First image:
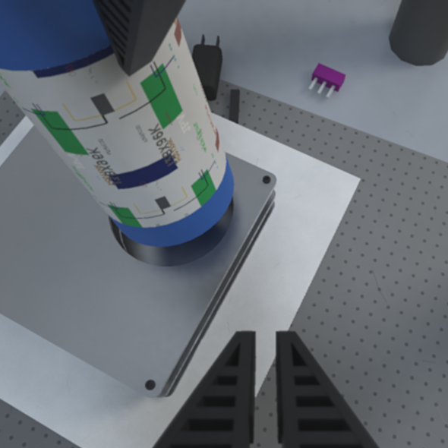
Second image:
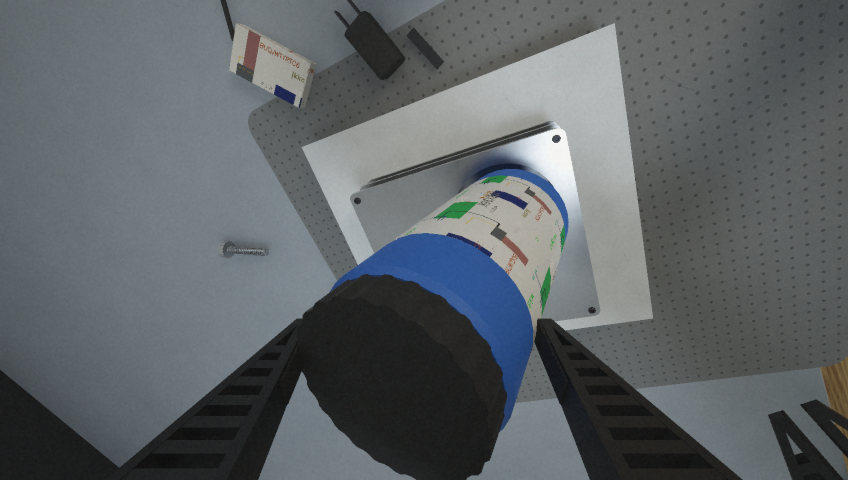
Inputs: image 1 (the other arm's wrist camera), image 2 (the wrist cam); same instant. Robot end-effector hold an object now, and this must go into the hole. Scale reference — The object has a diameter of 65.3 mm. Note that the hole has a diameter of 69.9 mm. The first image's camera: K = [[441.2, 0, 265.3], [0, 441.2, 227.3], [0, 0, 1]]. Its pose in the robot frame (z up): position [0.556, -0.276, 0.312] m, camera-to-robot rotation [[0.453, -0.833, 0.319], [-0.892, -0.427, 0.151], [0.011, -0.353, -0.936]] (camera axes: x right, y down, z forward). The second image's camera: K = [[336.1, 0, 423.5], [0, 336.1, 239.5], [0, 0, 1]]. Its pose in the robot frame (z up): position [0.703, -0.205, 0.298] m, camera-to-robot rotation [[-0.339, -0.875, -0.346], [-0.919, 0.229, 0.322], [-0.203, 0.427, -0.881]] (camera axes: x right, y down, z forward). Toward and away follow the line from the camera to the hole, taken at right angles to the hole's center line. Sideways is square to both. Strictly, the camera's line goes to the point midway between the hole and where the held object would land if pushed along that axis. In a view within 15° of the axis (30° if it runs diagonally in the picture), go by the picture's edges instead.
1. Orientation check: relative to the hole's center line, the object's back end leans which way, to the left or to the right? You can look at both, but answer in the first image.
Left
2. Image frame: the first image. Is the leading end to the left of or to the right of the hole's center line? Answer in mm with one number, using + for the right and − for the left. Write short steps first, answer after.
Leading end at (174,194), hole at (171,206)
Gap along the axis ≈ 16.2 mm
Pushed straight in, it lands at (179,207)
Its miss has a component of 7.3 px to the right
Scale that way ≈ 1.81 px/mm
Offset = 7.3 / 1.81 = 4.0 mm
Answer: +4.0
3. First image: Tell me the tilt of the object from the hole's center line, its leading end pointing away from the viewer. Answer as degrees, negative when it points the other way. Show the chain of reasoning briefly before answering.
Leading end at (174,194)
50 mm back along its center line: (135,126)
If it were straight, that would be at (152,144)
The difference has a component of 25.9 px away from the viewer
At about 2.0 px/mm, that's 25.9 / 2.0 = 13.0 mm
Its back end leans asin(13.0 / 50) = 15° that way, so its leading end points toward the viewer
Answer: -15
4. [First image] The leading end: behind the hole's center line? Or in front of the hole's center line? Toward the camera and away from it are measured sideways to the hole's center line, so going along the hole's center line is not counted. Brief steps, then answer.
The first image: leading end at (174,194), hole at (171,206)
The second image: leading end at (511,221), hole at (505,216)
Let g be the gap along the axis, d the offset away from the first image's camera, and s the offset to the right in the first image
s ≈ 4.1 mm
In the first image it looks 4.9 mm out along the axis: 0.44 g + 0.9 d - 0.02 s = 4.9
In the second image it looks 3.3 mm out along the axis: 0.36 g - 0.38 d - 0.85 s = 3.3
Solving: g = 16.3 mm, d = -2.4 mm
Answer: In front
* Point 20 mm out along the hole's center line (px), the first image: (164,191)
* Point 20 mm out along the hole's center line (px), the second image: (505,228)
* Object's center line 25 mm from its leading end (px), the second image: (500,236)
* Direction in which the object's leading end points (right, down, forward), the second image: [0.46, -0.38, 0.81]
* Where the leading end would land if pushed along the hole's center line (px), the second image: (510,212)
